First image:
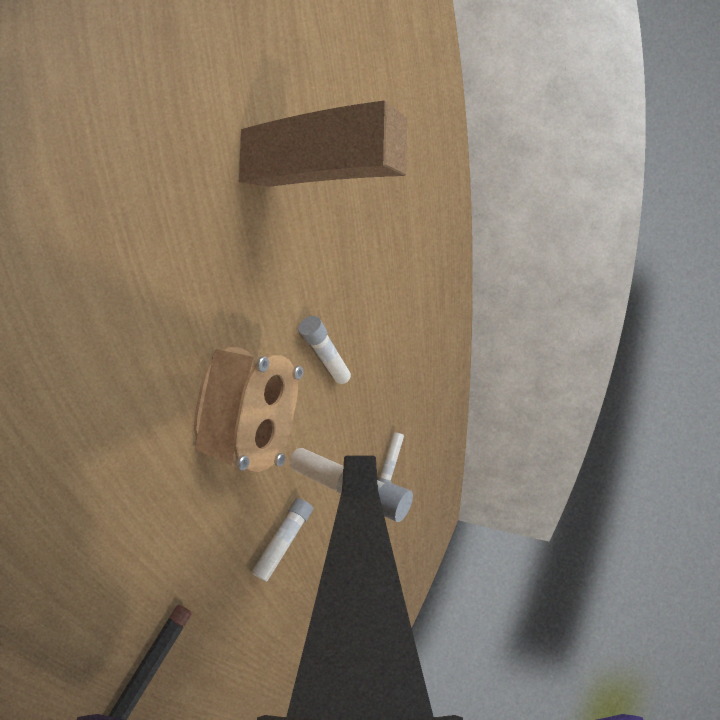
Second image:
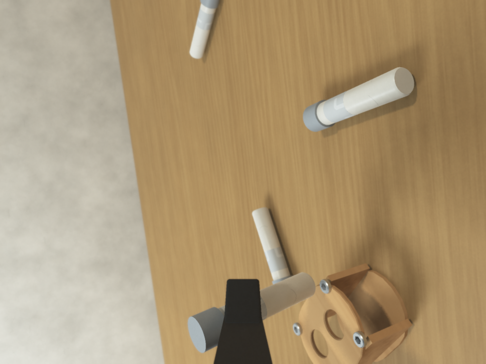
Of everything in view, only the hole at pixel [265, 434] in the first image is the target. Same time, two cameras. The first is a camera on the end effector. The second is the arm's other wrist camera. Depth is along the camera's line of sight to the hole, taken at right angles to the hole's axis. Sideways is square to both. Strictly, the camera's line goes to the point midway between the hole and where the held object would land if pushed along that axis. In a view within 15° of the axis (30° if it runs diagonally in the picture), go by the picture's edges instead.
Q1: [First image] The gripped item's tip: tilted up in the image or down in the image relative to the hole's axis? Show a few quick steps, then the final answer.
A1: Tip at (297, 458)
50 mm back along its center line: (389, 500)
If it were straight, that would be at (397, 490)
The difference has a component of 11.2 px down in the image
At about 2.46 px/mm, that's 11.2 / 2.46 = 4.6 mm
Its tail end leans asin(4.6 / 50) = 5° that way, so its tip points up in the image
Answer: Up
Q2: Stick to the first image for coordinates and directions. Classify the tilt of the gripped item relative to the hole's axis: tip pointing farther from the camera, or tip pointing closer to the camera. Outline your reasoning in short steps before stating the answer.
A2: If it were straight, the gripped item would be seen about 59° from end-on
It's seen about 53° from end-on
Its tail end leans 59 - 53 = 6° closer to the camera, so its tip points farther from the camera
Answer: Farther
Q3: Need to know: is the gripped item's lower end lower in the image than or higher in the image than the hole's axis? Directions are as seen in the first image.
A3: Lower
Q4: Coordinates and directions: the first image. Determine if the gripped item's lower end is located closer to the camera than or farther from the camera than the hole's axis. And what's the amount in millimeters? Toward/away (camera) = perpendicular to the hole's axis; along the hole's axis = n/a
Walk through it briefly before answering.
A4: The first image: tip at (297, 458), hole at (265, 434)
The second image: tip at (307, 283), hole at (333, 324)
Let g be the gap along the axis, d the offset away from the first image's camera, and s the offset downward in the first image
s ≈ 5.6 mm
In the first image it looks 17.0 mm out along the axis: 0.8 g + 0.6 d - 0.01 s = 17.0
In the second image it looks -19.5 mm across the axis (down is positive): -1.0 d - 0.06 s = -19.5
Solving: g = 6.9 mm, d = 19.2 mm
Answer: 19.2 mm farther
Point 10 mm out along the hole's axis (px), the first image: (284, 440)
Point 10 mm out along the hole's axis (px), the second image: (315, 331)
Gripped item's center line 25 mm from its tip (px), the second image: (263, 303)
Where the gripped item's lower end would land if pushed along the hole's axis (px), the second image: (319, 279)
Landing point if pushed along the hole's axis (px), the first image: (285, 454)
